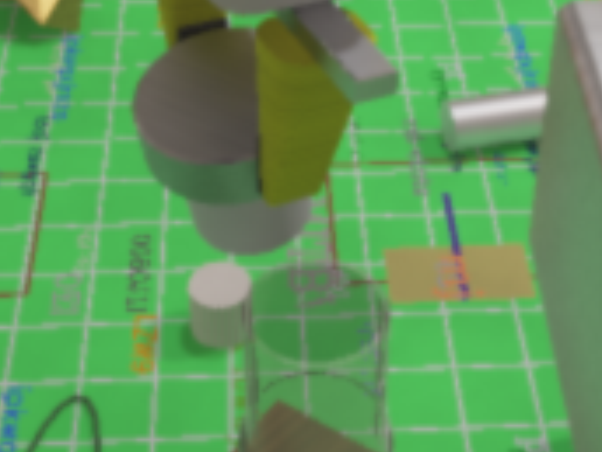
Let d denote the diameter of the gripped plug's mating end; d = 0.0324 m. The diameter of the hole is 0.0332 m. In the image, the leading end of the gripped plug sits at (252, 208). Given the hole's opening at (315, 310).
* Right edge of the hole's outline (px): (383, 309)
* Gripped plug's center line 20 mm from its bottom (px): (241, 154)
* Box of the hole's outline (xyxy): [248, 262, 383, 362]
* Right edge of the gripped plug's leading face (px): (312, 202)
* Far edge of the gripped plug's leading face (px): (252, 163)
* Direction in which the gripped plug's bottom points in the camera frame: [0.12, 0.72, 0.68]
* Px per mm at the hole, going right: 4.1
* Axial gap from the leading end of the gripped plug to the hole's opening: 1.28 cm
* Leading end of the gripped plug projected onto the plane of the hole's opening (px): (254, 244)
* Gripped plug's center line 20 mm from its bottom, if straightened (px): (250, 147)
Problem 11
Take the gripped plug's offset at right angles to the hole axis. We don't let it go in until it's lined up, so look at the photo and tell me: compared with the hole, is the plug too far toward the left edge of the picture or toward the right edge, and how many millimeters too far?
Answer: Toward the left edge, 15.3 mm
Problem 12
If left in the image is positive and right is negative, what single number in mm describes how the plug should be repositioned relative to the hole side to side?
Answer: -15.3 mm
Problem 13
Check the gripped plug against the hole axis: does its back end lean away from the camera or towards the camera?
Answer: Towards
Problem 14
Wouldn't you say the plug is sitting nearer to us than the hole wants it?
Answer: No
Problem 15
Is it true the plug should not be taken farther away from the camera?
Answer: Yes
